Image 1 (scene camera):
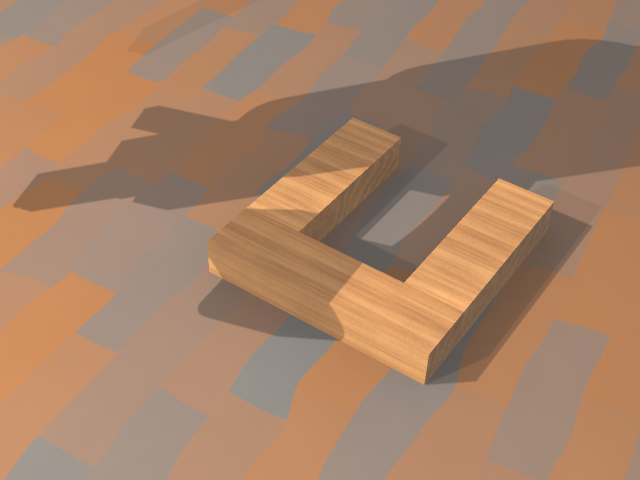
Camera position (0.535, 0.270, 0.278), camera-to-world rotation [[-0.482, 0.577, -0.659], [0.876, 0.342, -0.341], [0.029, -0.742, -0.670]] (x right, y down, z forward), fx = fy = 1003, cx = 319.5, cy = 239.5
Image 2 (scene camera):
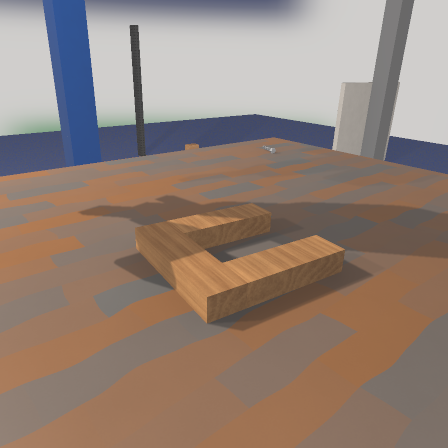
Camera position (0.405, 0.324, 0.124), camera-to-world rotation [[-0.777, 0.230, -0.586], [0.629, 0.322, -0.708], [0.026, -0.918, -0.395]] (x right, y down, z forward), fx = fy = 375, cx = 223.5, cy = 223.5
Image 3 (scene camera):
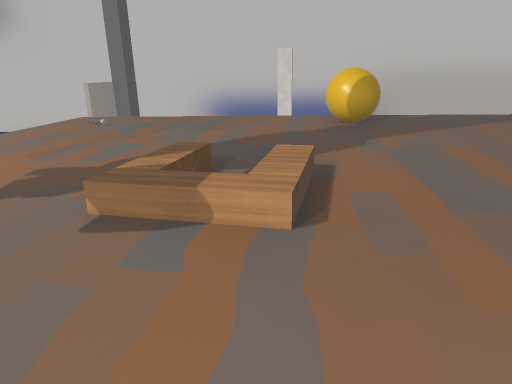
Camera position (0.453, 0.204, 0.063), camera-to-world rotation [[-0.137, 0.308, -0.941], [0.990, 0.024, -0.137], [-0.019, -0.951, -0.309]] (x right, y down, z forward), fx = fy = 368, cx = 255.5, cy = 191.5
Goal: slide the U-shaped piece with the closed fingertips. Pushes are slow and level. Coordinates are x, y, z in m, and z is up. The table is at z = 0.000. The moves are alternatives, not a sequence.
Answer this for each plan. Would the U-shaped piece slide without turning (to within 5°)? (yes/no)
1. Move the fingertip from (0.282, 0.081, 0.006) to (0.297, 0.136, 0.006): no
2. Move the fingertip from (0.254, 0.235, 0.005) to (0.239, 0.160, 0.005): no
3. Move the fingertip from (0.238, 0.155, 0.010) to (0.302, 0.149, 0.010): yes
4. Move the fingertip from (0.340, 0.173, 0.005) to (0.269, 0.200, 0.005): no
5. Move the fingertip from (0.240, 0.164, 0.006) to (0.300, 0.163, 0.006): no
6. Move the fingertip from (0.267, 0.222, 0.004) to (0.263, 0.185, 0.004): yes
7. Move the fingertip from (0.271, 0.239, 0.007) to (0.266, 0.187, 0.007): yes
